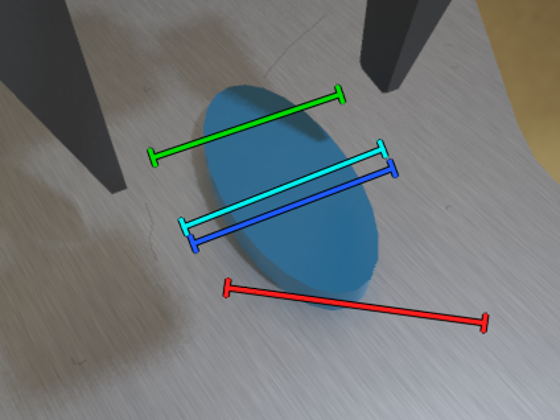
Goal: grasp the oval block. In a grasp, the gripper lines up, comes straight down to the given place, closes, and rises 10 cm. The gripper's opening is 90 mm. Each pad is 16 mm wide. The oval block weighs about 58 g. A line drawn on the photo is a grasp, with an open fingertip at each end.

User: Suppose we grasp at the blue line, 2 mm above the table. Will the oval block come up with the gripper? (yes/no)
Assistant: yes
